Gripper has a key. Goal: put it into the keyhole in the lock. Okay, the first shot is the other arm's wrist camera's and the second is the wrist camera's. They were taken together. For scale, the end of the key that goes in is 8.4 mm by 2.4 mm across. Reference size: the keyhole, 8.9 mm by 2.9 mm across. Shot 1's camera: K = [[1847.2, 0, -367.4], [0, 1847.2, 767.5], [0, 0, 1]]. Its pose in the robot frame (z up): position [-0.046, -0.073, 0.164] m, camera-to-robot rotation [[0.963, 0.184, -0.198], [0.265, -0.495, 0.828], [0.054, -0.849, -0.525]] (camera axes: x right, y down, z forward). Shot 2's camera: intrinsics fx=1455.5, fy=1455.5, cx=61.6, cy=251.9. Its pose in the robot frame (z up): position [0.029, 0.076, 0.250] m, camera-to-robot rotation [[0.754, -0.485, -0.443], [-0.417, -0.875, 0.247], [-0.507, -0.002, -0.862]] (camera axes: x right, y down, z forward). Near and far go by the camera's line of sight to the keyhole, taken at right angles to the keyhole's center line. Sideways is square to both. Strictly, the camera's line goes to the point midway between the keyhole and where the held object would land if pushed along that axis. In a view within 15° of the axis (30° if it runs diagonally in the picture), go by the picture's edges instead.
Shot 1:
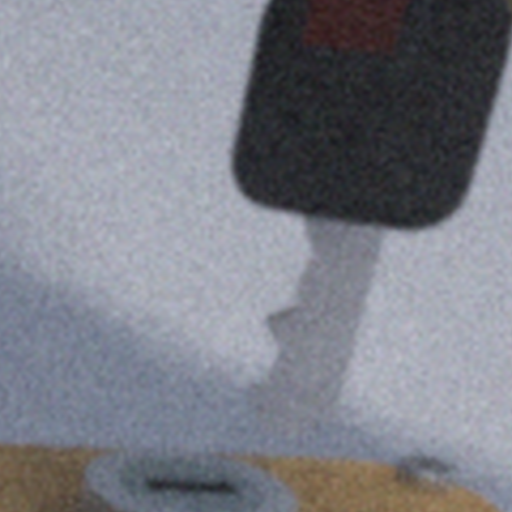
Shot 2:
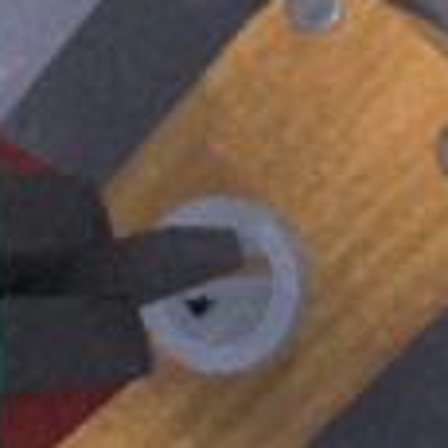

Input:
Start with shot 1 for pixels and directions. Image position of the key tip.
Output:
[283, 433]
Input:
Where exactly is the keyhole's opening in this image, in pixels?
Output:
[190, 486]
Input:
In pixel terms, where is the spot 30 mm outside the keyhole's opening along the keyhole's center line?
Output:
[261, 178]
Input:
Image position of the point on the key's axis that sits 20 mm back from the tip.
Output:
[336, 220]
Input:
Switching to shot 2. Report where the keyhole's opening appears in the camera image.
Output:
[215, 285]
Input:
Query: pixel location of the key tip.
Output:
[248, 277]
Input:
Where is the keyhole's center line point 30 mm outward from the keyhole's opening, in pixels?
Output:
[88, 290]
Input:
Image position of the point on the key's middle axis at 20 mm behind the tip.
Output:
[166, 280]
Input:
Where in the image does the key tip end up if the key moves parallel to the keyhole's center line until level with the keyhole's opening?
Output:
[274, 277]
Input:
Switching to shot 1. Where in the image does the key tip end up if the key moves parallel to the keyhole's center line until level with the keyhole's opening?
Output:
[264, 508]
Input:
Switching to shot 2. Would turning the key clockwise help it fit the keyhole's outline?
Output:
No.
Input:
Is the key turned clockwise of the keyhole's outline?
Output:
Yes.
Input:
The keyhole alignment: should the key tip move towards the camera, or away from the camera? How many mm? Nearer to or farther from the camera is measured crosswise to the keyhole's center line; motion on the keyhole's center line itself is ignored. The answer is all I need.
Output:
7.5 mm away
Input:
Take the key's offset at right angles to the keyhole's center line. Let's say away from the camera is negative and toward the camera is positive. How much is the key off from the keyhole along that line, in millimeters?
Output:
+7.5 mm
